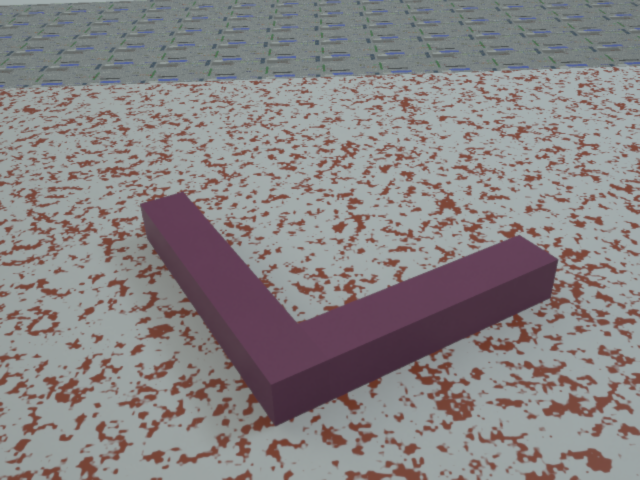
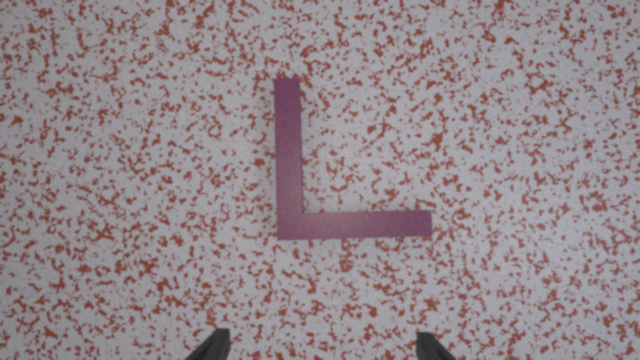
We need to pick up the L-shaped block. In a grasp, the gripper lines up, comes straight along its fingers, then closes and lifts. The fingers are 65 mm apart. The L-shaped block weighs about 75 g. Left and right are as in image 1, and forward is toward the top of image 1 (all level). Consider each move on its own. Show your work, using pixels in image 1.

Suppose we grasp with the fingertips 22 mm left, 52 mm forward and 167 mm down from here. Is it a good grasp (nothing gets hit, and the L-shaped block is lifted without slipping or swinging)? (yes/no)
Open fingertips: (253, 343) and (406, 287)
Their height above the table: 2 mm
Way in: a finger hits the L-shaped block at (257, 323).
Answer: no

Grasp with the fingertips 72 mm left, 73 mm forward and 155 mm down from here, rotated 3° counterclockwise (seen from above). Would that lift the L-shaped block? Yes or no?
Open fingertips: (122, 285) and (277, 233)
Their height above the table: 14 mm
Way in: clear.
The fingers overlap it by 5 mm from their tips.
Width at the pads: 19 mm
Once gripped, the pads press on it head-on.
Weight: about 75 g
Center of mass: (310, 297)
The pads can hold that.
Answer: Yes

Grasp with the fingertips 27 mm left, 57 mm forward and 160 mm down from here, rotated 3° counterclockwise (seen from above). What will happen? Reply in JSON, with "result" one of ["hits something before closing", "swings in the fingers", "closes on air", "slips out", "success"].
Open fingertips: (240, 323) and (390, 264)
Their height above the table: 9 mm
Way in: a finger hits the L-shaped block at (244, 313).
Answer: {"result": "hits something before closing"}

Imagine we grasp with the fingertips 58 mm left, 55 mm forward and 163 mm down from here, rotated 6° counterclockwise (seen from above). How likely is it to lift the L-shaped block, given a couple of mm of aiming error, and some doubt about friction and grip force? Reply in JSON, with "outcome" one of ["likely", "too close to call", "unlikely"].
Open fingertips: (157, 338) and (311, 274)
Their height above the table: 6 mm
Way in: clear.
The fingers overlap it by 14 mm from their tips.
Width at the pads: 20 mm
Once gripped, the pads press on it head-on.
Weight: about 75 g
Center of mass: (310, 297)
The pads can hold that.
Answer: {"outcome": "likely"}
